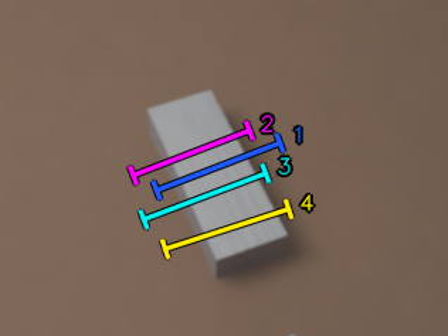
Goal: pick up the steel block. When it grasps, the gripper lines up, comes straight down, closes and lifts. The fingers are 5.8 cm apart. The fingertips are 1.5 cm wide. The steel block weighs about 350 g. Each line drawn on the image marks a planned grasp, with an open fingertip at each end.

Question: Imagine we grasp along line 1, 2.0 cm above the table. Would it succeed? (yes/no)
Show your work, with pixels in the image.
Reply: Open fingertips: [156, 190] and [279, 142]
Way in: clear.
Between the pads: nothing. They close 0.3 cm short of it.
Answer: no
